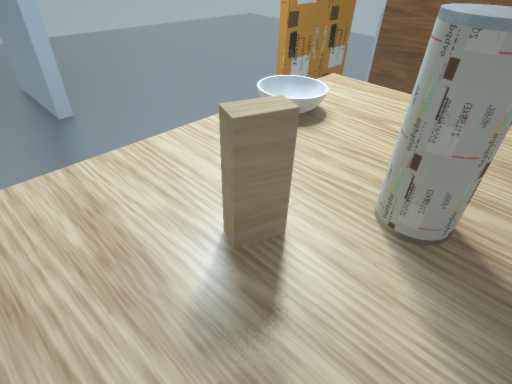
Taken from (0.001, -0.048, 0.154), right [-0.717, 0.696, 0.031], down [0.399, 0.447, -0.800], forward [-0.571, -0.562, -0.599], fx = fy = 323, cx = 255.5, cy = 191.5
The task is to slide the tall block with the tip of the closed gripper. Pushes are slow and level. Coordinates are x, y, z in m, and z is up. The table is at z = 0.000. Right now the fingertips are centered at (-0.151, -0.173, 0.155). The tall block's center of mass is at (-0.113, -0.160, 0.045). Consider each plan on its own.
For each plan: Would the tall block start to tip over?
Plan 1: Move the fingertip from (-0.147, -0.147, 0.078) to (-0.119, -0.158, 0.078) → Yes
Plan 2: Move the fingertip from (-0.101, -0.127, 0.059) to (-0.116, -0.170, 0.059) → Yes
